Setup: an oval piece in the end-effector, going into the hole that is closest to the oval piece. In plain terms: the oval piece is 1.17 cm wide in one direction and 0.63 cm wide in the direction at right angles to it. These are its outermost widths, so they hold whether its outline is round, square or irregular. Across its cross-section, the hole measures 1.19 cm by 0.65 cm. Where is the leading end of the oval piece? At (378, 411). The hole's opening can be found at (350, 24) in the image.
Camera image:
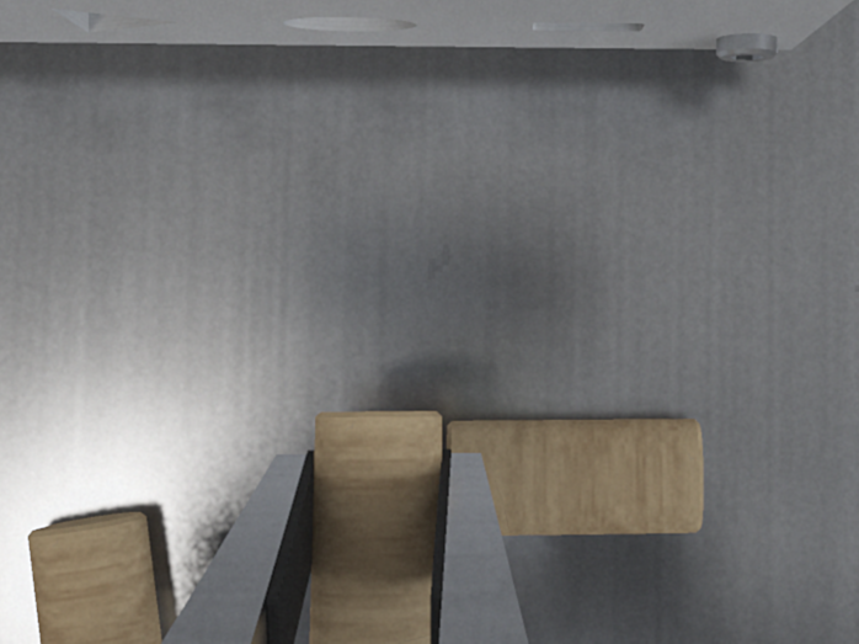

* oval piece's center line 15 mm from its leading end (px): (375, 578)
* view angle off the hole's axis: 79°
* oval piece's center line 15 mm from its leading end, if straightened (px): (377, 575)
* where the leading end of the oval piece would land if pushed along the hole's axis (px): (381, 38)

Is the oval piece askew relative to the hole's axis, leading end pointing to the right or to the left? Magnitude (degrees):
right, 1°

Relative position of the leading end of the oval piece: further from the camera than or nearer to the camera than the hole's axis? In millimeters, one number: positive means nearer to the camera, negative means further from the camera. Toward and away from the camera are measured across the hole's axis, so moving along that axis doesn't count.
-7

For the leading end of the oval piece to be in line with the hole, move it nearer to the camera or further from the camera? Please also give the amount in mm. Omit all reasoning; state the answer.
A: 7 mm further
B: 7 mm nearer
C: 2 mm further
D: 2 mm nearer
B

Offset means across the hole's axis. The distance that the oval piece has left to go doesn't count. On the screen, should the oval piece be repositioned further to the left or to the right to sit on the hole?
It should be repositioned further to the left.

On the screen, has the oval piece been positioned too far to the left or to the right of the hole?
It has been positioned too far to the right.

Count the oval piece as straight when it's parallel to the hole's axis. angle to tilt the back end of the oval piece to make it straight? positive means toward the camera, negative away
-5°
